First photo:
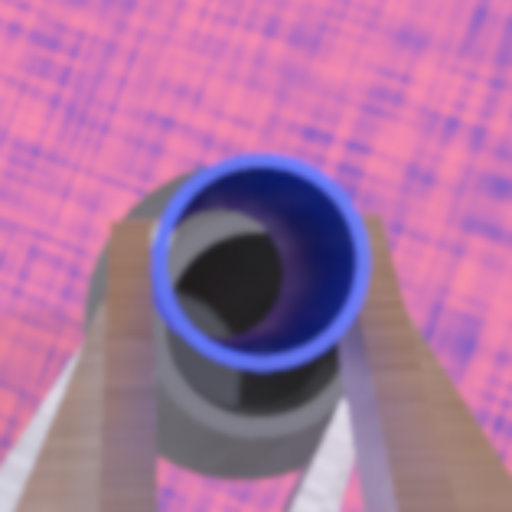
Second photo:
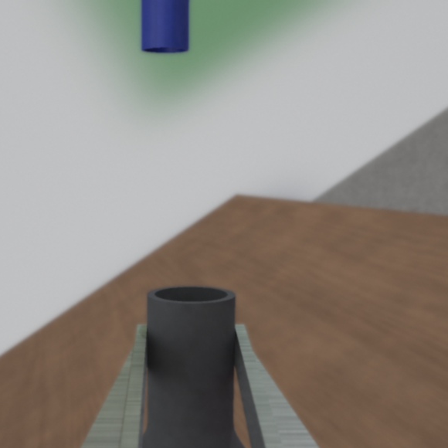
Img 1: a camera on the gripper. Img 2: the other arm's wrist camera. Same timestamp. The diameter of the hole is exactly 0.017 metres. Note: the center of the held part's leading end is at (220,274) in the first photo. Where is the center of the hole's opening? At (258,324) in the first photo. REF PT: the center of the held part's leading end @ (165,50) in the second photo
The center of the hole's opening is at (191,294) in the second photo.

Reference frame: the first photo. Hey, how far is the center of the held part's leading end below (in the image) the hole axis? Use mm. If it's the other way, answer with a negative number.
-4.0
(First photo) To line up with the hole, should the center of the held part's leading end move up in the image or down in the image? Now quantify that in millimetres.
Down, 4.0 mm
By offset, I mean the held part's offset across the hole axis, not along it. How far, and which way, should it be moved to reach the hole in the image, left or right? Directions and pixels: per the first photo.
4.8 mm right
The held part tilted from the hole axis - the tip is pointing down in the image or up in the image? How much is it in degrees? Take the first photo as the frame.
0°
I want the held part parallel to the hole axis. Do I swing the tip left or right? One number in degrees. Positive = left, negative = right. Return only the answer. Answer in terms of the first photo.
0
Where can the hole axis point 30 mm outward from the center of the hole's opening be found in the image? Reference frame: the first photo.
(271,326)
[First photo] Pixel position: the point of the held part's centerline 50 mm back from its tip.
(243,266)
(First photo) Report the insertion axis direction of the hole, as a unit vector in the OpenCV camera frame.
[-0.01, 0.07, 1.00]
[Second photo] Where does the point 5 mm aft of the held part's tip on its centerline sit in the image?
(165,26)
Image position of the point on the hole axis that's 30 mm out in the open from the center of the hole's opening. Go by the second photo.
(191,163)
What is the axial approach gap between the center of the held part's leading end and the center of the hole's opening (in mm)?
54.7 mm
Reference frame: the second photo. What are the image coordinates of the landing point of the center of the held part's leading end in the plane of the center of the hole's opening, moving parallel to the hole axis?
(165,292)
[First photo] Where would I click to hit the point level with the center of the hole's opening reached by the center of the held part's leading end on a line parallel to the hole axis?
(205,279)
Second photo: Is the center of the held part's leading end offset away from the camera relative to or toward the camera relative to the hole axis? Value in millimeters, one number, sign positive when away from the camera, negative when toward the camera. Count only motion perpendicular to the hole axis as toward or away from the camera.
1.6
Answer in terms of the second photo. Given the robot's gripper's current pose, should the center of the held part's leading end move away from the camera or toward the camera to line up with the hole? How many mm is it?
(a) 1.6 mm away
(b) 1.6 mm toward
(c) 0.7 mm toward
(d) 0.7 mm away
b
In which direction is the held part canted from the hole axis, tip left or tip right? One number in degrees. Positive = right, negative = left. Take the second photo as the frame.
0
